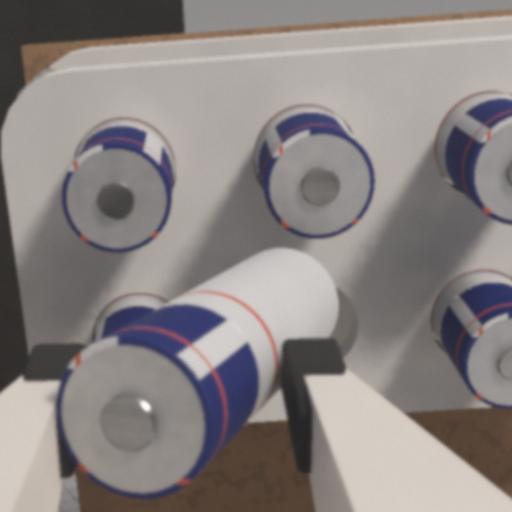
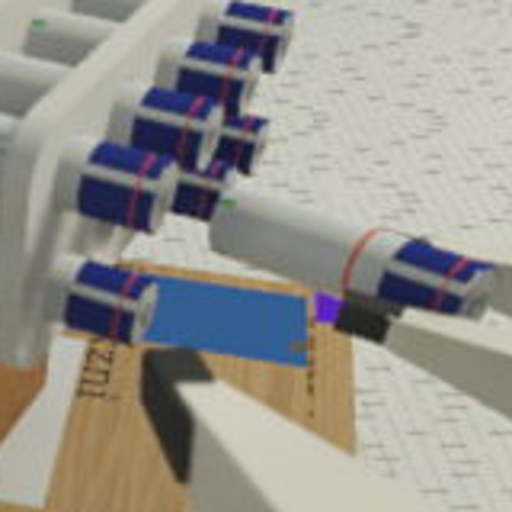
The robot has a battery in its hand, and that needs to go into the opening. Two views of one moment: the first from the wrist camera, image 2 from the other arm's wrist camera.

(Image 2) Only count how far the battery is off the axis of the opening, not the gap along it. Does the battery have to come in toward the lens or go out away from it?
out

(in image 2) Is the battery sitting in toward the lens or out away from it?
in

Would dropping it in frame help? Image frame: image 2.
Yes

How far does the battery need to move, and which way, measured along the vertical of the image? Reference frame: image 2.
11 mm toward the bottom

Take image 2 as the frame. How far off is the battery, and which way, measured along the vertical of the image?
11 mm toward the top

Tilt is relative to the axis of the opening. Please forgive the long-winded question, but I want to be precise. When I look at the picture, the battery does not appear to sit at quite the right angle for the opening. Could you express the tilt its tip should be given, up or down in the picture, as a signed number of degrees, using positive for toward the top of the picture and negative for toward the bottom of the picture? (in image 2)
-3°

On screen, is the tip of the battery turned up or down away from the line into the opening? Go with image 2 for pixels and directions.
up

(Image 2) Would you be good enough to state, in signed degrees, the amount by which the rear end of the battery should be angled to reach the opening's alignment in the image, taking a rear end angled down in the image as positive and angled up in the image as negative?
-3°

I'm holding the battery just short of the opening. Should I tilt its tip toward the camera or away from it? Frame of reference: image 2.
Toward the camera.

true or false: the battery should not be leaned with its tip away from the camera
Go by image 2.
true
